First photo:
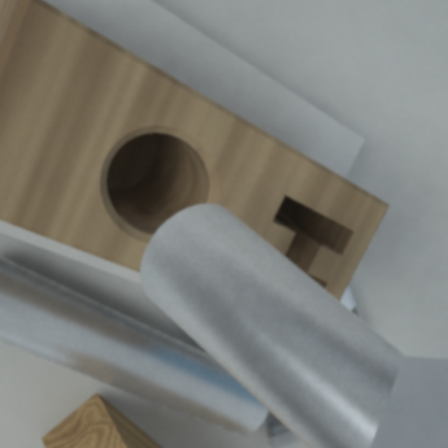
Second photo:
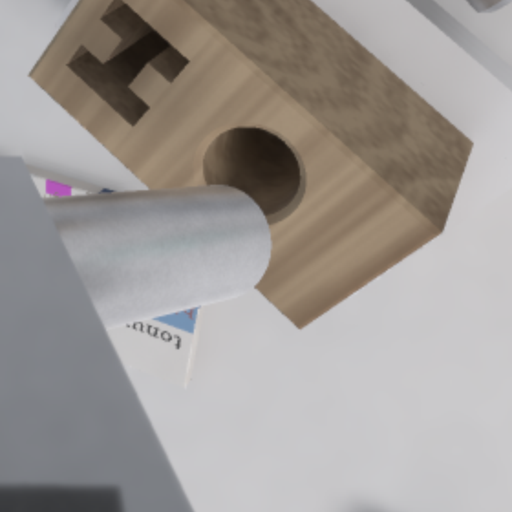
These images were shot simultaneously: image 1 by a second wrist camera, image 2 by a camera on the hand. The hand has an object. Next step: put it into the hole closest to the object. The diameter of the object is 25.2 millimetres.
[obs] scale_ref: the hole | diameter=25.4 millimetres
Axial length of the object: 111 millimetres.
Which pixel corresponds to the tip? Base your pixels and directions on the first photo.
(187, 252)

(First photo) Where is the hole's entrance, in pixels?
(162, 187)

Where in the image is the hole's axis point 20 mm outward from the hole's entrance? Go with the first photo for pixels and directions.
(188, 210)

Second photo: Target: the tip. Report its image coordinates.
(222, 241)

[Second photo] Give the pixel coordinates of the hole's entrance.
(247, 175)

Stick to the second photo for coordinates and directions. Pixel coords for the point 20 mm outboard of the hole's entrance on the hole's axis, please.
(220, 208)

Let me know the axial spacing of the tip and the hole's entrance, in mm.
38.5 mm

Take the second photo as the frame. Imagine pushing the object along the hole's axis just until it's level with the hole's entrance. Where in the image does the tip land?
(274, 172)

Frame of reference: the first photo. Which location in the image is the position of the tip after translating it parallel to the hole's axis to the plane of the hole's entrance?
(137, 202)

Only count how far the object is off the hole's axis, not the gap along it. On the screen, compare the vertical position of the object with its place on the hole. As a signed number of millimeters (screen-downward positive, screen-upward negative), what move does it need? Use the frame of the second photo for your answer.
+2.9 mm

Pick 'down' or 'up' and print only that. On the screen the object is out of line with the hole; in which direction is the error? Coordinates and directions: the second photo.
up

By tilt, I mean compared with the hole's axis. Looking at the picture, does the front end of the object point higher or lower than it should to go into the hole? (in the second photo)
lower

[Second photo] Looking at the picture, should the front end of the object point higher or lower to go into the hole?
higher
